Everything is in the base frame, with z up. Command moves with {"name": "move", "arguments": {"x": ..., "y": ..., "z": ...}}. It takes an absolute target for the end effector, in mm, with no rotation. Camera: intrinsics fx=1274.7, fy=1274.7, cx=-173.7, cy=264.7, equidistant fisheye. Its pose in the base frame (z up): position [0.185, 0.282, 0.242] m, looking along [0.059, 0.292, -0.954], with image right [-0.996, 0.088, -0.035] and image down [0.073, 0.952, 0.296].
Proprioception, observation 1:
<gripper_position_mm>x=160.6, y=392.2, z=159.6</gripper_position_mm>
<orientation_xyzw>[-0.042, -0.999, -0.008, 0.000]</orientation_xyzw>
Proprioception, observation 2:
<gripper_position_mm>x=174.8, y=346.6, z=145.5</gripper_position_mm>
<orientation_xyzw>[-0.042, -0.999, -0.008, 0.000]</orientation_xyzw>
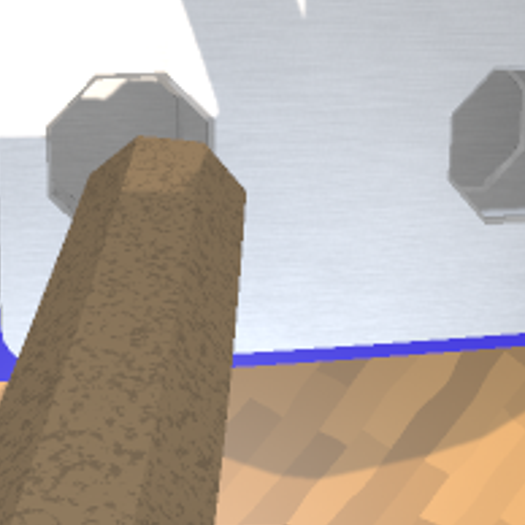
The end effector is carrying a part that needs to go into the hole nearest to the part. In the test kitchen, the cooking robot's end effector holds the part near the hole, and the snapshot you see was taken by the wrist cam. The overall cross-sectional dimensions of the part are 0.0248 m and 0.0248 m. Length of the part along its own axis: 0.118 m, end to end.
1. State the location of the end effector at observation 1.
x=160.6, y=392.2, z=159.6
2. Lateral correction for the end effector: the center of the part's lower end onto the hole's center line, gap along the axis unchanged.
{"name": "move", "arguments": {"x": 176.4, "y": 342.1, "z": 145.5}}
